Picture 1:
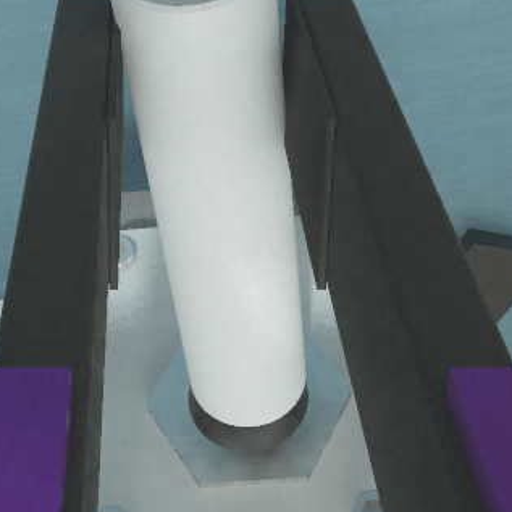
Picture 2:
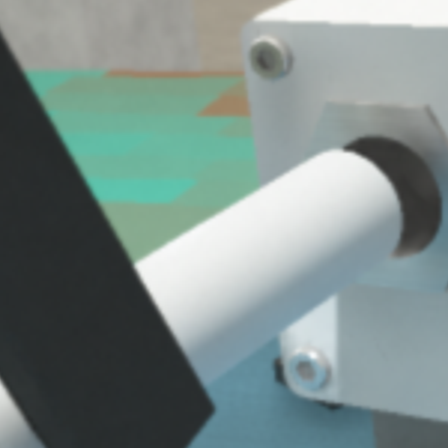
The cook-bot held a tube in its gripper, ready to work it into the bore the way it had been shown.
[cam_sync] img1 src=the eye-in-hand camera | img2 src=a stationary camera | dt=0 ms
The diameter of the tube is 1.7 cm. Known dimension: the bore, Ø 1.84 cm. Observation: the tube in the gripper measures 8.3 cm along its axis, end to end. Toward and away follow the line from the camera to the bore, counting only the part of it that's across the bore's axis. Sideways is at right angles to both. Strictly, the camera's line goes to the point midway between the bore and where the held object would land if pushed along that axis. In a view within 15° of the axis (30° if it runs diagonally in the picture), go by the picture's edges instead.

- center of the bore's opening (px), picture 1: x=247, y=396
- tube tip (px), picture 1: x=247, y=374
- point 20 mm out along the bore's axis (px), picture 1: x=237, y=326
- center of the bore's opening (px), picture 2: x=384, y=197
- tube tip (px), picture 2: x=347, y=209
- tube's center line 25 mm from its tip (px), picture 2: x=246, y=275
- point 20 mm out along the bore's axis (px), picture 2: x=309, y=247
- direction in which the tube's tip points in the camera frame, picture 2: [0.58, -0.28, 0.76]
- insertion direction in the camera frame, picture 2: [0.58, -0.28, 0.76]
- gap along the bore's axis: 8.9 mm
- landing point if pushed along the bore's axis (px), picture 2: x=380, y=188
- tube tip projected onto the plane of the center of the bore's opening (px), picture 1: x=252, y=403

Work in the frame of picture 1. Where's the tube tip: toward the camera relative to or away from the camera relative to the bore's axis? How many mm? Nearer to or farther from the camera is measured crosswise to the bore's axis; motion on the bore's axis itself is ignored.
1.3 mm toward
